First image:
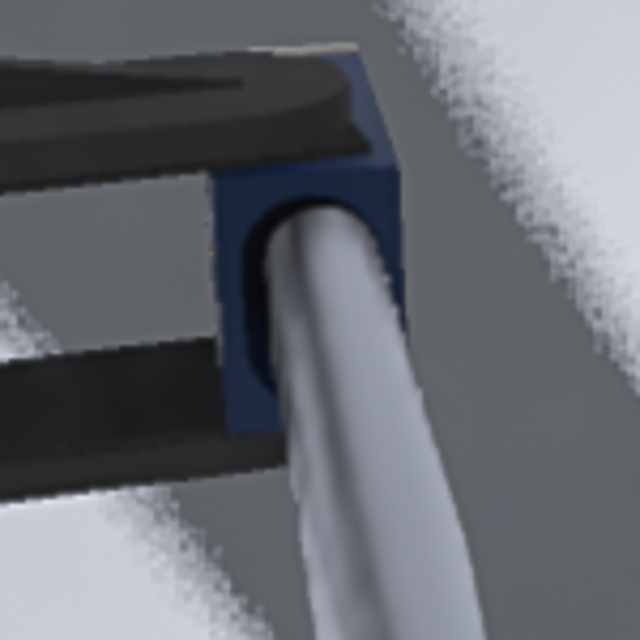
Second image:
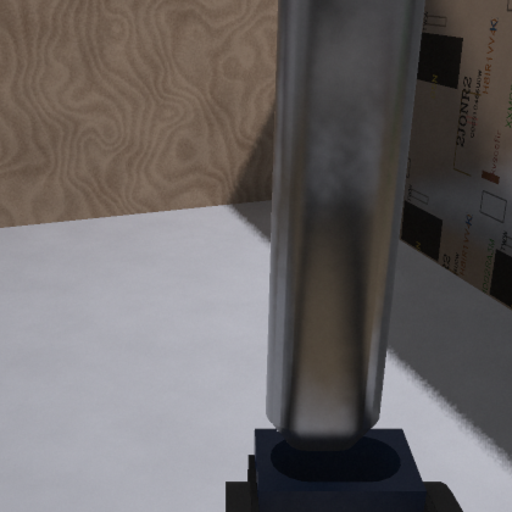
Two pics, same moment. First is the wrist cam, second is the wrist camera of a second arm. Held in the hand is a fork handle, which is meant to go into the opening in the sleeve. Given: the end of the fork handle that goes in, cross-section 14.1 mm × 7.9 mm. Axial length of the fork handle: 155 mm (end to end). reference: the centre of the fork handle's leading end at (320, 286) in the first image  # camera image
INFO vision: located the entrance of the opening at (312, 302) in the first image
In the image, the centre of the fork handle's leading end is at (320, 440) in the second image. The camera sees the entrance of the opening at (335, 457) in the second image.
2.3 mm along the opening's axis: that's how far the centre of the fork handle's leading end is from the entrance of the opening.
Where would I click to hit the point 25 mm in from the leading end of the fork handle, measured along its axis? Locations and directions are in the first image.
(347, 406)

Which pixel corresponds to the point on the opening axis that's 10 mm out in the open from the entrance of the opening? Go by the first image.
(321, 346)

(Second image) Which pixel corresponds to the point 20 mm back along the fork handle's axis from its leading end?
(330, 294)

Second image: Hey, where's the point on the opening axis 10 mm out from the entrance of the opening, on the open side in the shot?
(340, 389)

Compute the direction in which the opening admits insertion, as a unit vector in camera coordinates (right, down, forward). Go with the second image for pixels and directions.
[0.00, 0.89, 0.45]

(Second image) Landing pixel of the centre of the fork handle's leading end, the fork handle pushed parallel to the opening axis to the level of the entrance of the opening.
(319, 455)

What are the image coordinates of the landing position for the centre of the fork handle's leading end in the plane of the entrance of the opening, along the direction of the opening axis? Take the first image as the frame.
(318, 276)

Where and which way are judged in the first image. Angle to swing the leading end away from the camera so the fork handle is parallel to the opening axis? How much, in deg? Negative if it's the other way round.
0

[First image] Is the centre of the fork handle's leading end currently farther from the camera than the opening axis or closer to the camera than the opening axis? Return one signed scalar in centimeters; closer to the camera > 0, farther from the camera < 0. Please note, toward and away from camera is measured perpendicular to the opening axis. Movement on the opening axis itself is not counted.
0.18

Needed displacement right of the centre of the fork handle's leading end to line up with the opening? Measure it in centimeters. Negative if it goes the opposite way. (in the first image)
-0.08

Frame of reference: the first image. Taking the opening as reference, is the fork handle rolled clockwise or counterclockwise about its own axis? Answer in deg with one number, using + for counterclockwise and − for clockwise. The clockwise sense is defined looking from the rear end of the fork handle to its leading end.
0

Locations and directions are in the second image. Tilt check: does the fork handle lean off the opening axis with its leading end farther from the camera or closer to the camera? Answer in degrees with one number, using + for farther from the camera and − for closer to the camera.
0
